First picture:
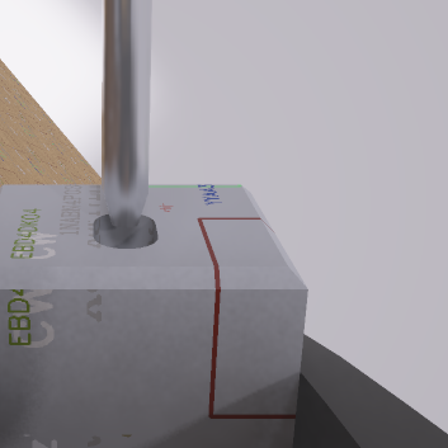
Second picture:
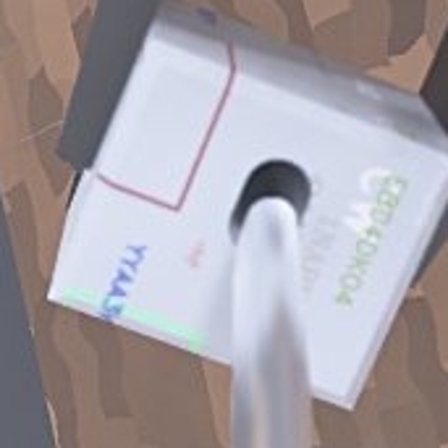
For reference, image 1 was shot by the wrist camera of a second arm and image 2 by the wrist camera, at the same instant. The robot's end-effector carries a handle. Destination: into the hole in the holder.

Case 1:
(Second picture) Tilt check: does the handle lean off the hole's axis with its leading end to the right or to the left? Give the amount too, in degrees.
3° right
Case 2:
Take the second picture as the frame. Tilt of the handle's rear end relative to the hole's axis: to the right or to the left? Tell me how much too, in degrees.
3° left
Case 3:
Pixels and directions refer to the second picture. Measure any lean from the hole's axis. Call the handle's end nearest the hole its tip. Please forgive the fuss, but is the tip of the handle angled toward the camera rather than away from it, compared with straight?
Yes
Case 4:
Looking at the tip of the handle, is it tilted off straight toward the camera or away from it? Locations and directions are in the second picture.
Toward
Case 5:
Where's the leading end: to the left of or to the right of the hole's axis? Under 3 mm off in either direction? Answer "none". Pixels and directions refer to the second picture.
none
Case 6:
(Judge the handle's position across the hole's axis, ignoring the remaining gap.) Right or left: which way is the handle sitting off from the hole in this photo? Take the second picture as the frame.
left
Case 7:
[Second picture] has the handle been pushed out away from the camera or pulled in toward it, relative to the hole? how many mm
pushed out away from the camera, 1 mm
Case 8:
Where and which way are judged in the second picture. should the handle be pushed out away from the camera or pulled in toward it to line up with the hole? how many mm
pulled in toward the camera, 1 mm
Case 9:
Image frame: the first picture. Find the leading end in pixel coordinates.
(124,221)
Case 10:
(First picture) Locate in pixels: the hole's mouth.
(125,229)
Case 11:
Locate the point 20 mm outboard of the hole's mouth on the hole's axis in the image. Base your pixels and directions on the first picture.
(127,56)
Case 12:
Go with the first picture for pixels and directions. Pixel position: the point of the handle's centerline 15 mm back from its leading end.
(125,93)
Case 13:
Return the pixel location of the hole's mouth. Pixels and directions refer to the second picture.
(269,209)
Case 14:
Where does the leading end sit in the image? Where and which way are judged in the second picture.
(264,224)
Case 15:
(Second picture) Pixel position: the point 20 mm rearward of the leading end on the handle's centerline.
(267,302)
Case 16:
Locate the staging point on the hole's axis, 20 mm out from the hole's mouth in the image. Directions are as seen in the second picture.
(281,268)
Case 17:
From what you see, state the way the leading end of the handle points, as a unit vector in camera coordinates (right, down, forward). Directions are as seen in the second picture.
[-0.02, -0.34, 0.94]
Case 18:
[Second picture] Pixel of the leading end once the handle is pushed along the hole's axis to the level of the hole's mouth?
(264,223)
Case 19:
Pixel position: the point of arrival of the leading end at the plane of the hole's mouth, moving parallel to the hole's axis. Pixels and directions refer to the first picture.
(123,224)
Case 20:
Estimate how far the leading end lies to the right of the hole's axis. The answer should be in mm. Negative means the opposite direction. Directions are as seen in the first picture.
0
